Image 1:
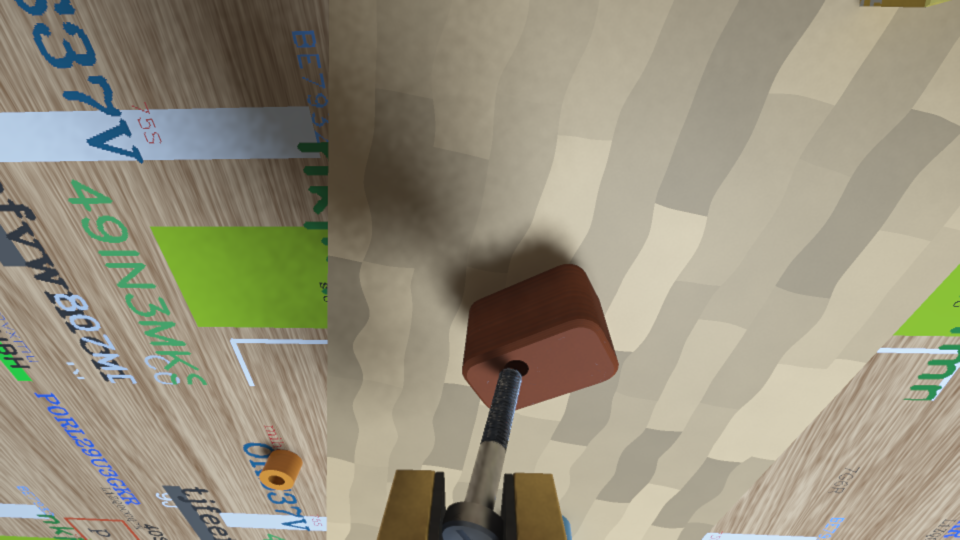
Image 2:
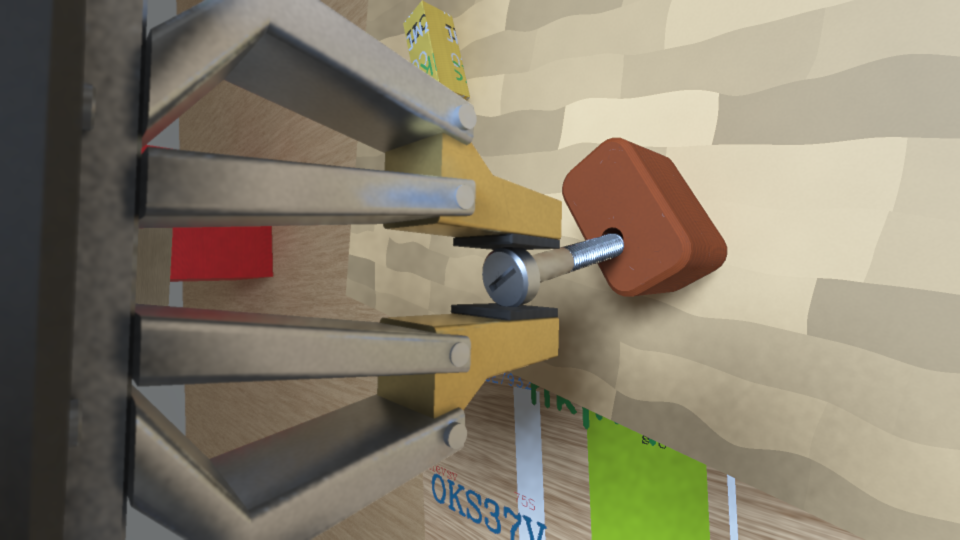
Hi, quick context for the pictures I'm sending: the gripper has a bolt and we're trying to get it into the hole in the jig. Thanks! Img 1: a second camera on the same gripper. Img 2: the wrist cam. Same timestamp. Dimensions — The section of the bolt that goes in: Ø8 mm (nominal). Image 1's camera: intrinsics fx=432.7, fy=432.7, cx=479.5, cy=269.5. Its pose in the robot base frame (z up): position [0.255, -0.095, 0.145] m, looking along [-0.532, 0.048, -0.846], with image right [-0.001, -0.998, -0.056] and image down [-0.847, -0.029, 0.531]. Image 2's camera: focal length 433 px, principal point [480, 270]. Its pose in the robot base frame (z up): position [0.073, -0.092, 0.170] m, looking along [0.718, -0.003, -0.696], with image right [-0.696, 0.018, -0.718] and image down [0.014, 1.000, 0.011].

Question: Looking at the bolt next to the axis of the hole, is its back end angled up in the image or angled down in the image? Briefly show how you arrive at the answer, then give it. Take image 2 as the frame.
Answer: Leading end at [613, 245]
50 mm back along its center line: [515, 275]
If it were straight, that would be at [513, 239]
The difference has a component of 35.5 px down in the image
At about 3.97 px/mm, that's 35.5 / 3.97 = 8.9 mm
Its back end leans asin(8.9 / 50) = 10° that way, so its leading end points up in the image
Final answer: Down
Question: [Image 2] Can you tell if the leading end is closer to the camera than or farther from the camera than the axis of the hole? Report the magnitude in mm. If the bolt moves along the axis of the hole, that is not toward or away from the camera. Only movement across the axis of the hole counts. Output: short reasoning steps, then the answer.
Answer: Image 2: leading end at [613, 245], hole at [611, 239]
Image 1: leading end at [510, 376], hole at [516, 368]
Let g be the gap along the axis, d the offset away from image 2's camera, and s the offset downward in image 2
s ≈ 1.7 mm
In image 2 it looks -0.8 mm out along the axis: 0.49 g + 0.87 d - 0.01 s = -0.8
In image 1 it looks 2.4 mm out along the axis: 0.71 g - 0.7 d - 0.13 s = 2.4
Solving: g = 1.8 mm, d = -1.9 mm
Final answer: Closer, 1.9 mm
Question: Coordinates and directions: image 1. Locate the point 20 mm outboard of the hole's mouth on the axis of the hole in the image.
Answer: [517, 416]
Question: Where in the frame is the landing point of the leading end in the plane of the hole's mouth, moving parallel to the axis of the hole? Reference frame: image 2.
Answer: [616, 245]
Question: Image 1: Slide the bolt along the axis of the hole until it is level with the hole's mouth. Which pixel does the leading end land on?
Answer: [510, 372]
